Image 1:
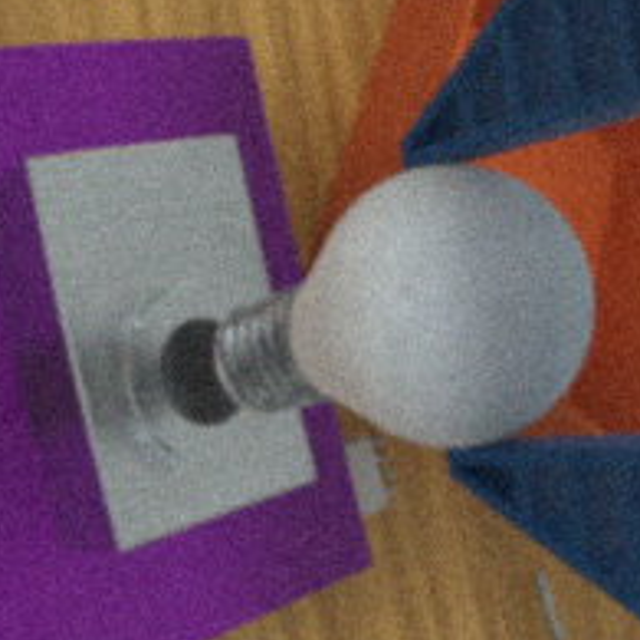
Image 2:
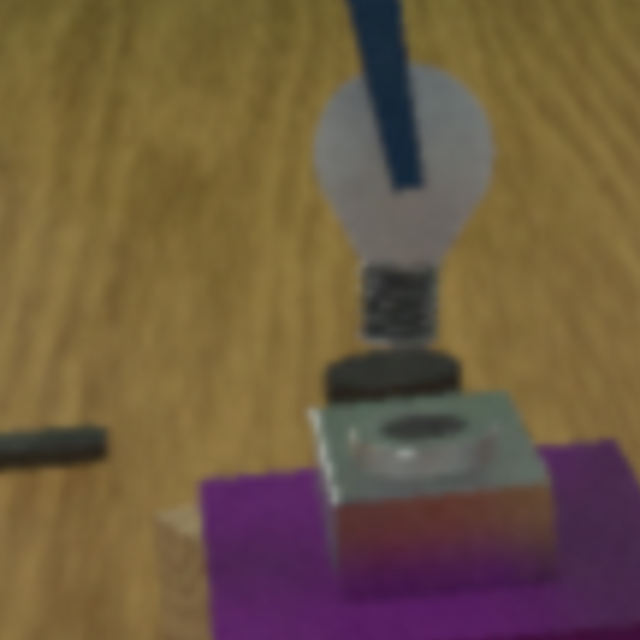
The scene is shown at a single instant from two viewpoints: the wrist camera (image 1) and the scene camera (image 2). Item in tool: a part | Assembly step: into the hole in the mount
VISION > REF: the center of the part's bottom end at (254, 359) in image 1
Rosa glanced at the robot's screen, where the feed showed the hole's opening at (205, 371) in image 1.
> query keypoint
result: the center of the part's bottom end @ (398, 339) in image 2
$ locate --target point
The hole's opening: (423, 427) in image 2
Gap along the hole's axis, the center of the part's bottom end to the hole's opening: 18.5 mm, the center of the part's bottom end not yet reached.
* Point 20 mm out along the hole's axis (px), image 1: (278, 357)
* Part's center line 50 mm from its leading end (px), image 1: (528, 285)
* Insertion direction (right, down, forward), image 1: [-0.71, 0.14, 0.69]
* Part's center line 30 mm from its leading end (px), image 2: (402, 192)
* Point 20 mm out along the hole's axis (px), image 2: (415, 331)
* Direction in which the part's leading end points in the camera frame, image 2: [-0.02, 0.99, 0.15]
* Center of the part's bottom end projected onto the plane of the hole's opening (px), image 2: (405, 428)
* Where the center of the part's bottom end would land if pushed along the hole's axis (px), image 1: (187, 373)
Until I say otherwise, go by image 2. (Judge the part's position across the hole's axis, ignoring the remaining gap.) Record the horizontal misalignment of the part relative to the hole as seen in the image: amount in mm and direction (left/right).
3.6 mm left
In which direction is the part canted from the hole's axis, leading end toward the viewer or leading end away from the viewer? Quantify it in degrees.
Toward, 3°
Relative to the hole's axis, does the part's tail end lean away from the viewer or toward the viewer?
Away
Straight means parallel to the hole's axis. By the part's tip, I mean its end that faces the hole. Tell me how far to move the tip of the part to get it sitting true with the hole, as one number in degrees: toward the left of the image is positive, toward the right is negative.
-6°
